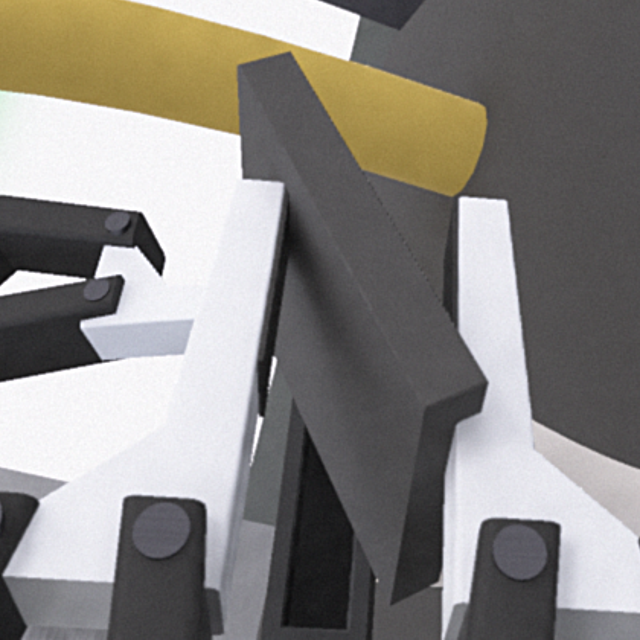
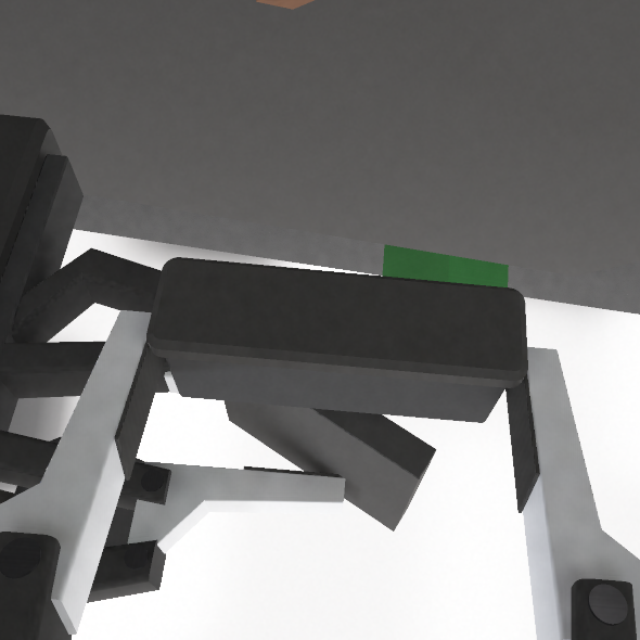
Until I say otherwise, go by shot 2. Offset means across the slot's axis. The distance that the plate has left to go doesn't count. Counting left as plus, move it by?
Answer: -3 mm

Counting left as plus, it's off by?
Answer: 3 mm
